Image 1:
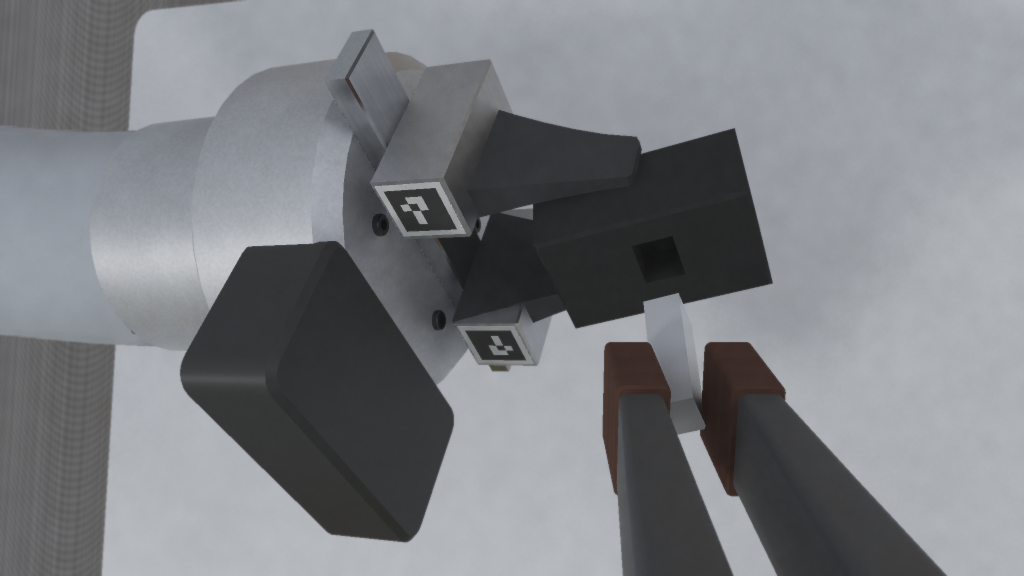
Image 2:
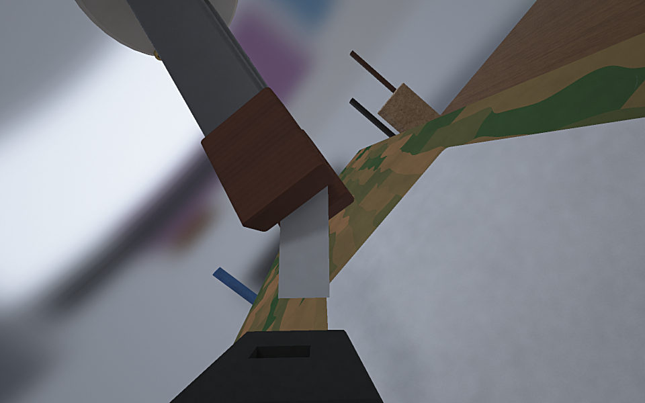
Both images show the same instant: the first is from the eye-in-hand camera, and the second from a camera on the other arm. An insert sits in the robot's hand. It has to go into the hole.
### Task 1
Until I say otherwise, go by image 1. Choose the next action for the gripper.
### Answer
Shift the insert 5 mm closer to the camera. Then slide it straight in.
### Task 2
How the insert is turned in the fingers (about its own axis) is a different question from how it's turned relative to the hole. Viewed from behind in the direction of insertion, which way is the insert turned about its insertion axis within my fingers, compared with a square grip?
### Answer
Anticlockwise
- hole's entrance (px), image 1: x=658, y=260
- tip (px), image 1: x=667, y=313
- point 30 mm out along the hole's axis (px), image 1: x=673, y=377
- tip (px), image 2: x=304, y=296
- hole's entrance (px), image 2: x=281, y=351
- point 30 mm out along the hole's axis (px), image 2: x=285, y=208
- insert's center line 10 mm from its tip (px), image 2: x=304, y=249
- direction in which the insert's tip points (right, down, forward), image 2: [0.01, 0.97, -0.24]
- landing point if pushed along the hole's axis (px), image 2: x=303, y=351
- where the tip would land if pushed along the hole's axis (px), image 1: x=662, y=275
